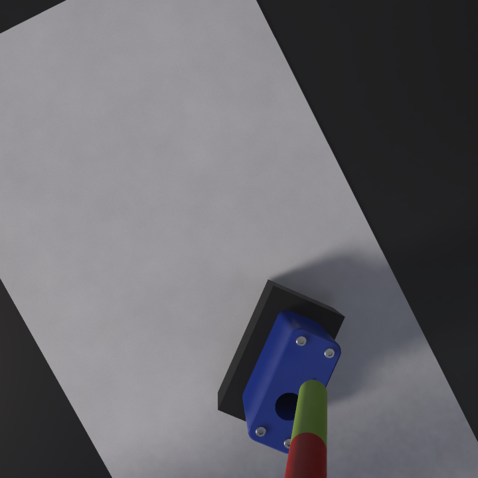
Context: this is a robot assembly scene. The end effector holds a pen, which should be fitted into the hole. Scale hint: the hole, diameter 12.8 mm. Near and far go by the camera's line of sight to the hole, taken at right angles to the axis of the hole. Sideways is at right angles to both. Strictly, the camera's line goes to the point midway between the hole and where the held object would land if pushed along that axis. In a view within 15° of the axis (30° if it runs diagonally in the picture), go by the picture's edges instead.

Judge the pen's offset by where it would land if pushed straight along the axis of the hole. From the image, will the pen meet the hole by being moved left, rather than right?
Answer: Yes
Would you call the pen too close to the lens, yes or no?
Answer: Yes
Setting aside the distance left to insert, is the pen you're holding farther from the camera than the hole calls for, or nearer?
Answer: Nearer
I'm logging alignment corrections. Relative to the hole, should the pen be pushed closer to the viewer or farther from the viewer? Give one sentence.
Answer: It should be pushed farther from the viewer.
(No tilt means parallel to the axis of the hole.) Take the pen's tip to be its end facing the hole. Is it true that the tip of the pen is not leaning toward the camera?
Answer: Yes
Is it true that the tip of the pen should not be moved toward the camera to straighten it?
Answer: No
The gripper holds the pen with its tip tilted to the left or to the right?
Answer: The tip is tilted to the right.
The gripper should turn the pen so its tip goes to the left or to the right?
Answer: So the tip goes to the left.
